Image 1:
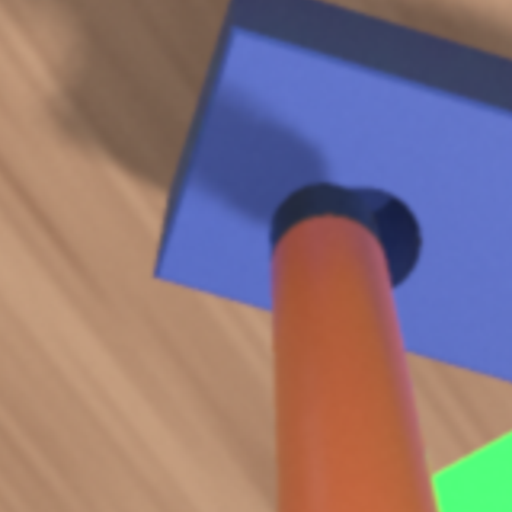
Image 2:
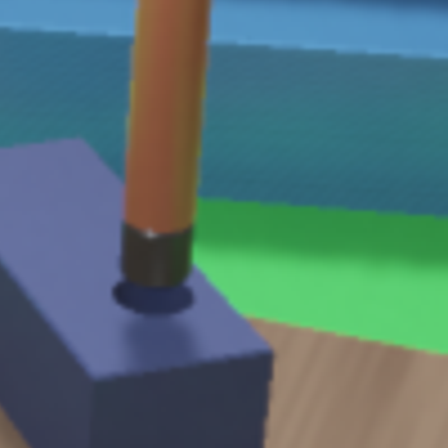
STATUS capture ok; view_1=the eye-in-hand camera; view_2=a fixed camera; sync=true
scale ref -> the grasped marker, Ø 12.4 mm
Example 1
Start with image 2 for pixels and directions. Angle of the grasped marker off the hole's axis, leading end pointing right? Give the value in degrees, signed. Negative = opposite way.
1.0
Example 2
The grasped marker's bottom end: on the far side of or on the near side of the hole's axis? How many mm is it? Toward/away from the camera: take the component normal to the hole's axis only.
7.0 mm to the near side
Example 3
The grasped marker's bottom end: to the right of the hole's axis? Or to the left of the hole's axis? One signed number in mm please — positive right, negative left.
0.0
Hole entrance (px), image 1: (361, 243)
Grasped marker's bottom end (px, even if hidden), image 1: (322, 230)
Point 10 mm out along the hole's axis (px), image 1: (366, 276)
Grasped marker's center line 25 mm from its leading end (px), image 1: (334, 323)
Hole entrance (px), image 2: (153, 295)
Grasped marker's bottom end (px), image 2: (154, 275)
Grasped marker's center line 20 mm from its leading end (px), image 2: (162, 171)
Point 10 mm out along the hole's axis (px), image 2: (157, 245)
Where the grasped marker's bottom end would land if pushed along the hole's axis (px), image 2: (151, 314)
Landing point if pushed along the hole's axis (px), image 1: (320, 205)
